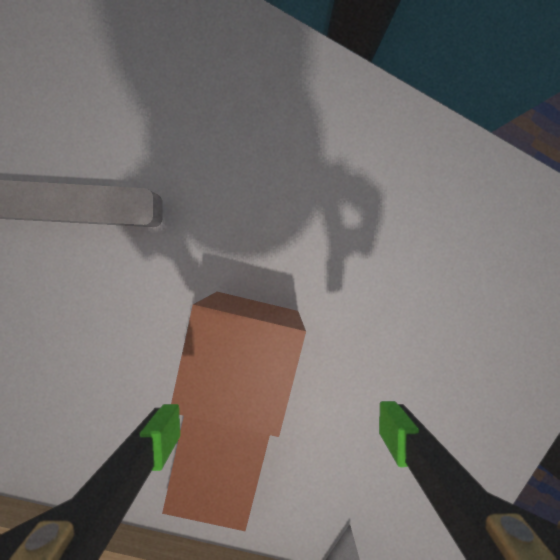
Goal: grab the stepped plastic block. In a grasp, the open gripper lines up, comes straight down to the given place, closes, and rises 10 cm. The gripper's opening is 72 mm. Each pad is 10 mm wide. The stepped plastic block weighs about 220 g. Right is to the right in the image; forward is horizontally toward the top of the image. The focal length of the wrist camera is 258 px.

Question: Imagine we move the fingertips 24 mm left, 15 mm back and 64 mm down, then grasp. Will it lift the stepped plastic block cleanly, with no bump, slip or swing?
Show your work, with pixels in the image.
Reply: Open fingertips: (181, 377) and (298, 375)
Their height above the table: 20 mm
Way in: clear.
The fingers overlap it by 29 mm from their tips.
Width at the pads: 60 mm
Once gripped, the pads press on it about 5° from head-on.
Weight: about 220 g
Center of mass: (235, 389), 9 mm horizontally from the middle of where it's gripped
The pads can hold that.
Answer: Yes.

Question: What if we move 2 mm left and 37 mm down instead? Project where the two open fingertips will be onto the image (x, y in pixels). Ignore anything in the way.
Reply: (204, 374) and (346, 372)

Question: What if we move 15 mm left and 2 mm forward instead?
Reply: (139, 415) and (338, 412)

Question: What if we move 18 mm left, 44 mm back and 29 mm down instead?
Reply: (169, 468) and (316, 466)

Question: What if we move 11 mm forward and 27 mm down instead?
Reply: (201, 361) and (356, 359)
